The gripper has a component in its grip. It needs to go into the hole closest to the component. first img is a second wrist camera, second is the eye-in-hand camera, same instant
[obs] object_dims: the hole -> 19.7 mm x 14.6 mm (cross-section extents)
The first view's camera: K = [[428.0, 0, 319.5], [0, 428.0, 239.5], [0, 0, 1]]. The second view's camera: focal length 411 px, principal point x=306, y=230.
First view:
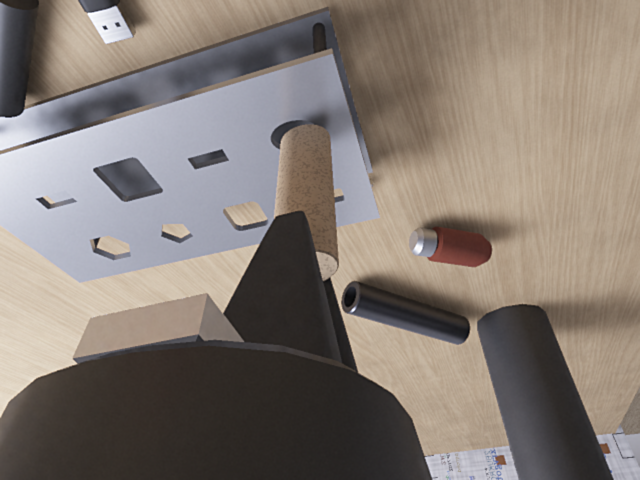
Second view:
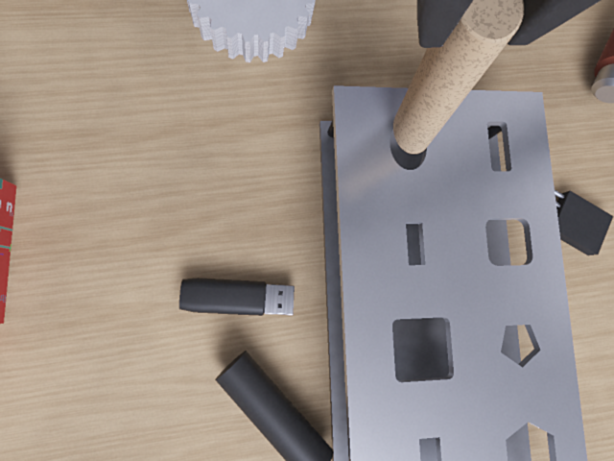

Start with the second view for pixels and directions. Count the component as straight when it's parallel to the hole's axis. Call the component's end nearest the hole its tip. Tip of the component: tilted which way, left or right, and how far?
7° to the right

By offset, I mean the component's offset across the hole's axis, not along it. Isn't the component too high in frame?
Yes

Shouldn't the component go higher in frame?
No

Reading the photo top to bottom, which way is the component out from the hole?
Toward the top
